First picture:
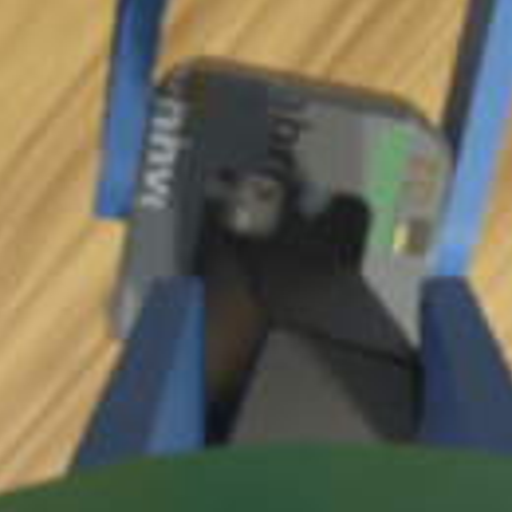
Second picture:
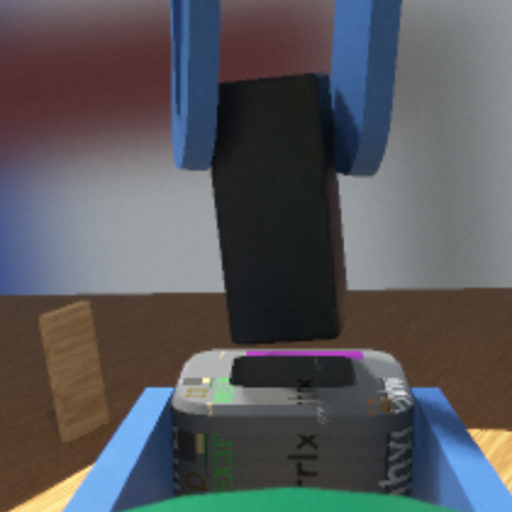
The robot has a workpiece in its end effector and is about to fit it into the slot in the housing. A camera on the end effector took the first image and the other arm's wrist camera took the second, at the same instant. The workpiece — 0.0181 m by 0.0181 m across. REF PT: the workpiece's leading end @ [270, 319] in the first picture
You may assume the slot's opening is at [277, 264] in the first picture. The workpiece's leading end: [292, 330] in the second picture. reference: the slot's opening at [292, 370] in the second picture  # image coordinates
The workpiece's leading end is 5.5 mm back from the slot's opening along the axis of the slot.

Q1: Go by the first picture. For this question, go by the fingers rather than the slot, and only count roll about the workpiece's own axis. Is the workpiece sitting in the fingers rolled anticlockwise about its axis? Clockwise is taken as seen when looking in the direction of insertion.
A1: No
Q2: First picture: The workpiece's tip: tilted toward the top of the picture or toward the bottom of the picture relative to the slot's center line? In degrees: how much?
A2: Up, 1°
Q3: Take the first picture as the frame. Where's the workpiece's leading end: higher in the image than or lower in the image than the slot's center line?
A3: Lower
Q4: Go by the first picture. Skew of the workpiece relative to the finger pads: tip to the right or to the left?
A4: Left
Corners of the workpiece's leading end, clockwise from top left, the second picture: [252, 322], [346, 316], [336, 339], [234, 345]
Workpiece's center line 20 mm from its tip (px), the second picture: [280, 211]
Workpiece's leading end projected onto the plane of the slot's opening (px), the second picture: [292, 362]
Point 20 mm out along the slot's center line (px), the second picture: [292, 249]
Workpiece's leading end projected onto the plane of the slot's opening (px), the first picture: [268, 308]
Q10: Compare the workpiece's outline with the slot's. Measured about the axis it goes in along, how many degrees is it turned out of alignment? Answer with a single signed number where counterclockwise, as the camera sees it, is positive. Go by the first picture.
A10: -8 degrees
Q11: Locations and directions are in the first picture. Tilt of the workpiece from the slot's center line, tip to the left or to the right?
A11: Left
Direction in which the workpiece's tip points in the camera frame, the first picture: [-0.19, -0.28, 0.94]
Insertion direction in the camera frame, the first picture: [-0.10, -0.26, 0.96]
